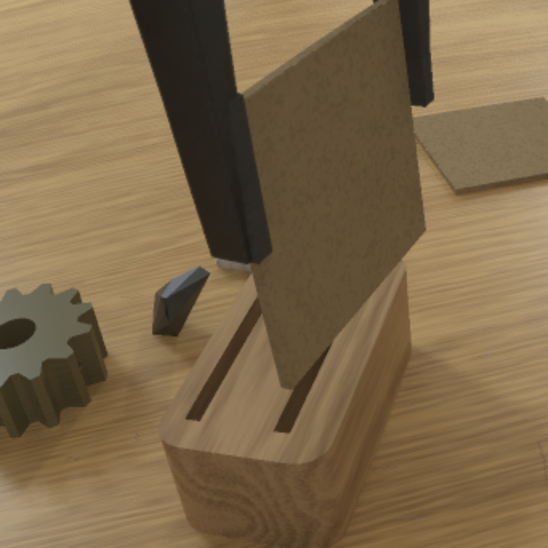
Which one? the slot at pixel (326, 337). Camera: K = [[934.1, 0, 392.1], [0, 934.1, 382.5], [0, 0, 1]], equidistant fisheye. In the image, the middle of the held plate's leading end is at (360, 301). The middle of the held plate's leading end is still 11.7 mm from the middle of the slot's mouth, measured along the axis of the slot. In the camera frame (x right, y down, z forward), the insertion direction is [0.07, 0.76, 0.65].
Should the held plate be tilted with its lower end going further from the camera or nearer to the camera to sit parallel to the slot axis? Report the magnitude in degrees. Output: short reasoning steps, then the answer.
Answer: If it were straight, the held plate would be seen about 54° from end-on
It's seen about 56° from end-on
Its top leans 56 - 54 = 2° further from the camera, so its lower end points nearer to the camera
Final answer: Further, 2 deg
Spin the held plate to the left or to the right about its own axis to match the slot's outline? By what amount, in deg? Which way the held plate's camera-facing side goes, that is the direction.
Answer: Right, 13 deg
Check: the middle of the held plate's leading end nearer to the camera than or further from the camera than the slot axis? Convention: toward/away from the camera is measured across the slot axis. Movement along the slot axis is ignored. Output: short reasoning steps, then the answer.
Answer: Lower end at (360, 301), slot at (326, 337)
Gap along the axis ≈ 11.7 mm
Pushed straight in, it lands at (365, 341)
Its miss has a component of 8.4 px nearer to the camera
Scale that way ≈ 2.56 px/mm
Offset = 8.4 / 2.56 = 3.3 mm
Final answer: Nearer
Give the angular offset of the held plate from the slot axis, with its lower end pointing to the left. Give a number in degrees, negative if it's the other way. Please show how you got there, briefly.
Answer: Lower end at (360, 301)
50 mm back along its center line: (326, 101)
If it were straight, that would be at (339, 101)
The difference has a component of 13.1 px to the left
At about 4.96 px/mm, that's 13.1 / 4.96 = 2.6 mm
Its top leans asin(2.6 / 50) = 3° that way, so its lower end points to the right
Final answer: -3
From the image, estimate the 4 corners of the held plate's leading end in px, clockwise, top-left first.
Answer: (416, 229), (425, 231), (292, 390), (281, 387)
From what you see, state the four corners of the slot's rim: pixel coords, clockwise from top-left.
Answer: (356, 261), (370, 262), (289, 433), (272, 431)
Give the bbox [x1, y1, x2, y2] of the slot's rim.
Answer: [272, 261, 370, 433]
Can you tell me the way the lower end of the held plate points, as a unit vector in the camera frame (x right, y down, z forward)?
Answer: [0.12, 0.76, 0.64]
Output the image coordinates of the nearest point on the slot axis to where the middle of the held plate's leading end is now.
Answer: (321, 298)
